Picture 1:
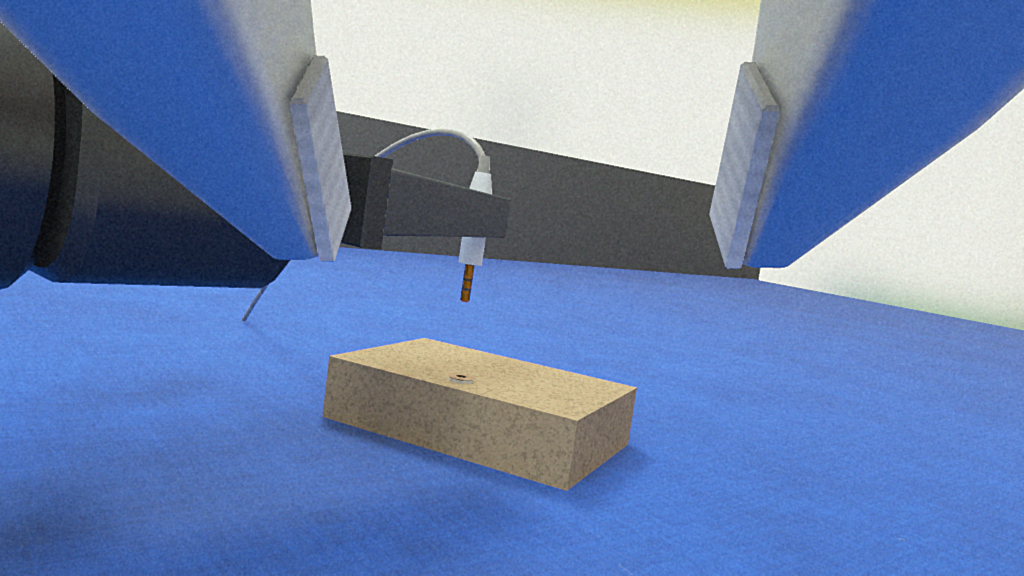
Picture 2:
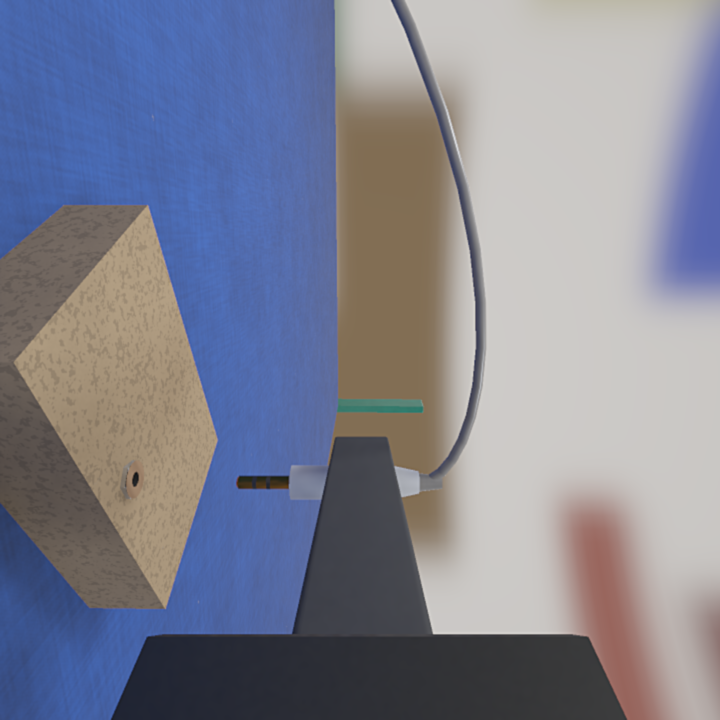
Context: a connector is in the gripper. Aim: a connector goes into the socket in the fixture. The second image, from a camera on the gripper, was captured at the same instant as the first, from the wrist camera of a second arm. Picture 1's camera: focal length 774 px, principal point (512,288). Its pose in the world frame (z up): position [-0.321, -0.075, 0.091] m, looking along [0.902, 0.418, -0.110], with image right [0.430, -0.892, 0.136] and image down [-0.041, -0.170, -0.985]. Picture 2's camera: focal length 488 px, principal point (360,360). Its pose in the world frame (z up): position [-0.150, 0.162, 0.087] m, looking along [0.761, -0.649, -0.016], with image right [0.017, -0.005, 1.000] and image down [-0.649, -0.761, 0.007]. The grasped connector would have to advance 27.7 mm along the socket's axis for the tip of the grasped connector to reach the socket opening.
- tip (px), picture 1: (464,301)
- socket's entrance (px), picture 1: (461,376)
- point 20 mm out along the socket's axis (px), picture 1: (468,323)
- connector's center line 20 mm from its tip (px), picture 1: (472,247)
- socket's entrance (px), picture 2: (135,479)
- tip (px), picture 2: (237,482)
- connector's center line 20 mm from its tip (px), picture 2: (314,482)
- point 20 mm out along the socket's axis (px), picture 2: (210,480)
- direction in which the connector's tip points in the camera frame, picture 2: [-1.00, 0.00, 0.00]
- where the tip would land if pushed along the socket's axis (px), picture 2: (130,481)
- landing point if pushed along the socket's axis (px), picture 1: (454,376)
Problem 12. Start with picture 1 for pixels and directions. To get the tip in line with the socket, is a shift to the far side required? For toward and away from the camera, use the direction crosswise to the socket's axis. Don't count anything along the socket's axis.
yes
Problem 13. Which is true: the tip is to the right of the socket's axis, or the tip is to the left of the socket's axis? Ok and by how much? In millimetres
2 mm left
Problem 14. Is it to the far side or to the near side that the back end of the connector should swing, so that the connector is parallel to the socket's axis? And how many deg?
0.7 deg to the near side
